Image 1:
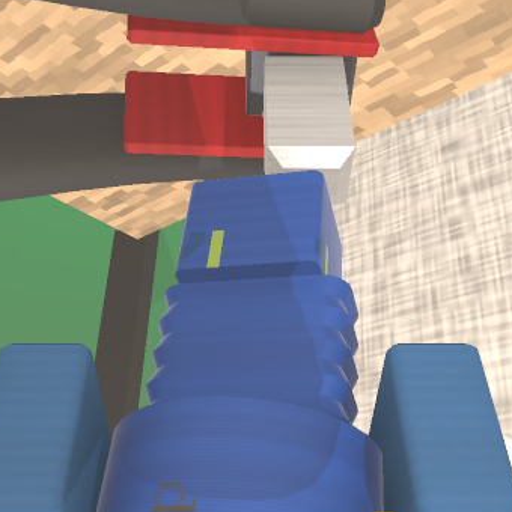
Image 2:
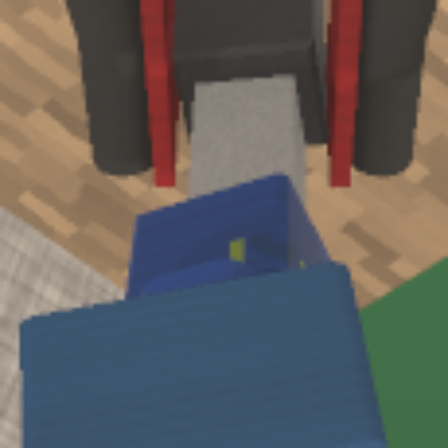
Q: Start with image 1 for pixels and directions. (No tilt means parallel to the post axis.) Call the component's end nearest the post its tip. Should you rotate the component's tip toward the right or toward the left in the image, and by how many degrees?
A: Toward the left, 6°

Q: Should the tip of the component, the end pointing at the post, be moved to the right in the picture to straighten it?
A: No

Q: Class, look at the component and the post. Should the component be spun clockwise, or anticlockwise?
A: clockwise

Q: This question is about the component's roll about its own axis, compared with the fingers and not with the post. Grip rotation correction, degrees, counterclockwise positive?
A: -15°

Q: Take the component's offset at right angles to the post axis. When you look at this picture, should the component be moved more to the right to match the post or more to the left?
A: right

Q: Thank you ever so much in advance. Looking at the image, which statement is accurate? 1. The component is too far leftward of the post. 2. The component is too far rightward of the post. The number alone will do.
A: 1

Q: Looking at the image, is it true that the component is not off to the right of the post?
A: Yes
